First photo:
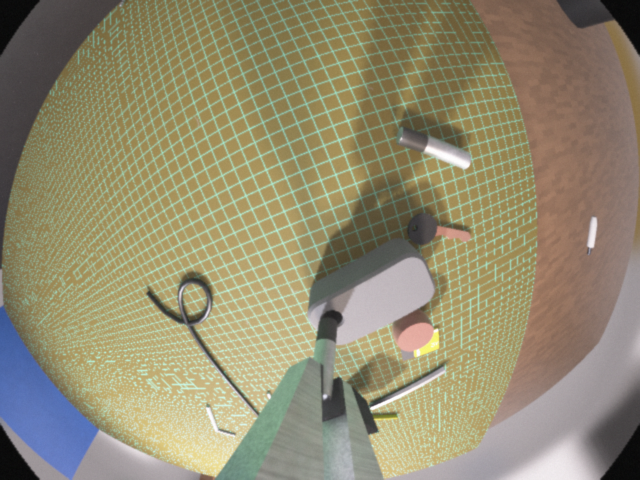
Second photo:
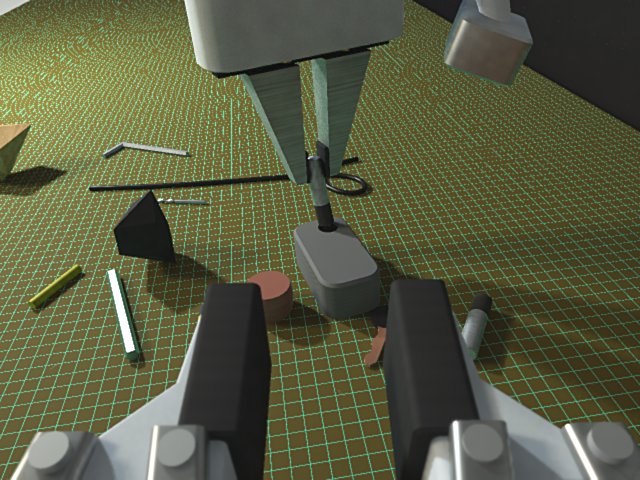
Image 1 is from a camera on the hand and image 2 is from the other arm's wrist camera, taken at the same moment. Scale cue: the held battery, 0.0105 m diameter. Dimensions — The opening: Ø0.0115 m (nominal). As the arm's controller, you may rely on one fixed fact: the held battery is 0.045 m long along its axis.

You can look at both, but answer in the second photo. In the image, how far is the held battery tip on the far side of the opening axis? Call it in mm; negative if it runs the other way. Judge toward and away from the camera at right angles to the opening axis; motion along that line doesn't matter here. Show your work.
The second photo: tip at [326, 222], opening at [328, 226]
The first photo: tip at [328, 323], opening at [332, 319]
Let g be the gap along the axis, d the offset away from the second photo's camera, and s the offset to the right in the second photo
s ≈ -1.2 mm
In the second photo it looks 2.4 mm out along the axis: 0.84 g + 0.54 d = 2.4
In the first photo it looks -2.5 mm across the axis (right is positive): -0.98 d - 0.19 s = -2.5
Solving: g = 1.1 mm, d = 2.8 mm
=> 2.8
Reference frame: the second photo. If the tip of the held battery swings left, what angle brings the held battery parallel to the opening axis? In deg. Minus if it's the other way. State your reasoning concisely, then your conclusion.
Tip at [326, 222]
30 mm back along its center line: [316, 180]
If it were straight, that would be at [323, 181]
The difference has a component of 7.3 px left
At about 1.62 px/mm, that's 7.3 / 1.62 = 4.5 mm
Its tail end leans asin(4.5 / 30) = 9° that way, so its tip points right
=> 9
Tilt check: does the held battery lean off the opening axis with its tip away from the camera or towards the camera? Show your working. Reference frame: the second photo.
Tip at [326, 222]
30 mm back along its center line: [316, 180]
If it were straight, that would be at [323, 181]
The difference has a component of 3.1 px away from the camera
At about 0.76 px/mm, that's 3.1 / 0.76 = 4.1 mm
Its tail end leans asin(4.1 / 30) = 8° that way, so its tip points towards the camera
=> towards
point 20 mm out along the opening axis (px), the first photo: [333, 345]
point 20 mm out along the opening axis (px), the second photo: [326, 199]
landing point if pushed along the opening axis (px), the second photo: [326, 224]
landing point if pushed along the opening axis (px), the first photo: [328, 322]
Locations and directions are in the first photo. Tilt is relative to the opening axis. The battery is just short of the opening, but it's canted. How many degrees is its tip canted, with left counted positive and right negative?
-6°
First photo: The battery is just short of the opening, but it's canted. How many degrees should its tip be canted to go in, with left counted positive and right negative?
+6°
